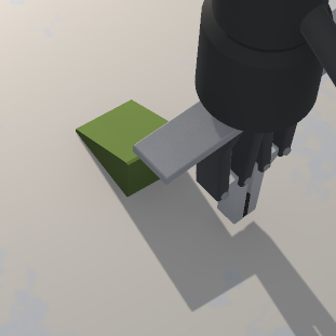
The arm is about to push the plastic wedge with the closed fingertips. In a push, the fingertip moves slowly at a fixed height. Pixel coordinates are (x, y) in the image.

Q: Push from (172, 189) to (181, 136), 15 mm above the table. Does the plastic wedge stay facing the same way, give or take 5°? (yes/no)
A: no
